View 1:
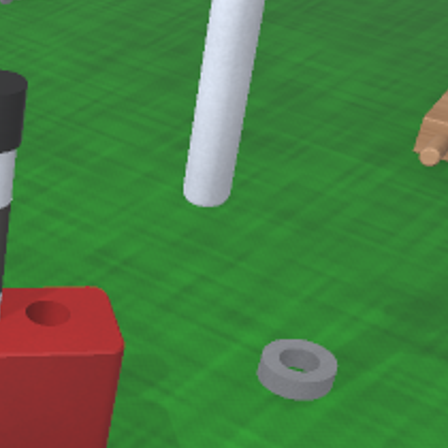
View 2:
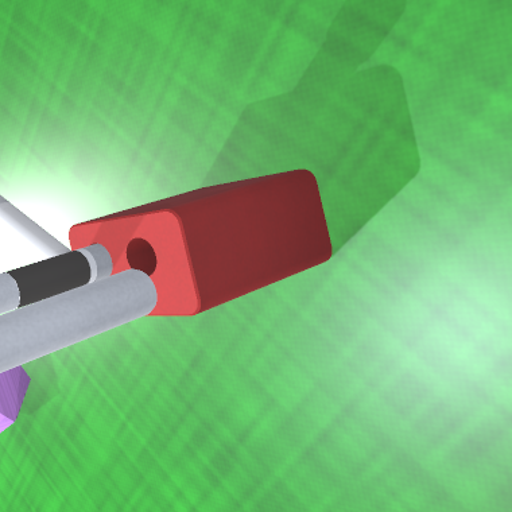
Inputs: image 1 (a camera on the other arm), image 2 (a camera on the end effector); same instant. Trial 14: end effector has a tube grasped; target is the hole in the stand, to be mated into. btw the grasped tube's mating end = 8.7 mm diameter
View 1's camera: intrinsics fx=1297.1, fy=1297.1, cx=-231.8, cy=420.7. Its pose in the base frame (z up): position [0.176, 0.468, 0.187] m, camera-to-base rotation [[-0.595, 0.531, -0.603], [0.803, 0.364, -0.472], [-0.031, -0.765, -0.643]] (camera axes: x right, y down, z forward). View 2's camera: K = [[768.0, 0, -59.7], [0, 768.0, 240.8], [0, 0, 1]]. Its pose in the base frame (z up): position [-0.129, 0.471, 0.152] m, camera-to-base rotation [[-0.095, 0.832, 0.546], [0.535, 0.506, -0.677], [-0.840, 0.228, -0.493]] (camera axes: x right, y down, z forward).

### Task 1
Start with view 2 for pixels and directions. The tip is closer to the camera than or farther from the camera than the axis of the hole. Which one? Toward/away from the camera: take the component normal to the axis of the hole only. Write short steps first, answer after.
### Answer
View 2: tip at (140, 290), hole at (141, 257)
View 1: tip at (205, 195), hole at (47, 313)
Let g be the gap along the axis, d the offset away from view 2's camera, and s the offset downward in view 2
s ≈ 6.3 mm
In view 2 it looks 2.0 mm out along the axis: 0.73 g + 0.68 d - 0.02 s = 2.0
In view 1 it looks 25.8 mm out along the axis: 0.82 g - 0.23 d - 0.52 s = 25.8
Solving: g = 27.9 mm, d = -26.9 mm
Answer: Closer

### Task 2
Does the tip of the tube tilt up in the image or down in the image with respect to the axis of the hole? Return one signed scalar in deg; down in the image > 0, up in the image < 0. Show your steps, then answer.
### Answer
Tip at (140, 290)
20 mm back along its center line: (52, 323)
If it were straight, that would be at (55, 321)
The difference has a component of 1.2 px down in the image
At about 6.05 px/mm, that's 1.2 / 6.05 = 0.2 mm
Its back end leans asin(0.2 / 20) = 1° that way, so its tip points up in the image
Answer: -1

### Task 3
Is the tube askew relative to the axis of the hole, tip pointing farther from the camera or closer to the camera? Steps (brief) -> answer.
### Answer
If it were straight, the tube would be seen about 48° from end-on
It's seen about 50° from end-on
Its back end leans 50 - 48 = 2° farther from the camera, so its tip points closer to the camera
Answer: Closer
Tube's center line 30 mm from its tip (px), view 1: (229, 50)
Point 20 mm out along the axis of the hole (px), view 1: (58, 230)
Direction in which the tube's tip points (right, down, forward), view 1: [0.08, 0.75, 0.66]
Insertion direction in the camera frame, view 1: [0.03, 0.76, 0.64]
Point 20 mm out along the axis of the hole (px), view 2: (75, 279)
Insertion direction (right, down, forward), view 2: [0.84, -0.23, 0.49]
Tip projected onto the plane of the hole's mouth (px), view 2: (241, 254)
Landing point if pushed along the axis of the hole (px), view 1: (180, 313)

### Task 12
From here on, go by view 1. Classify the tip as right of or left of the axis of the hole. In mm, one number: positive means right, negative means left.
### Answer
26.5
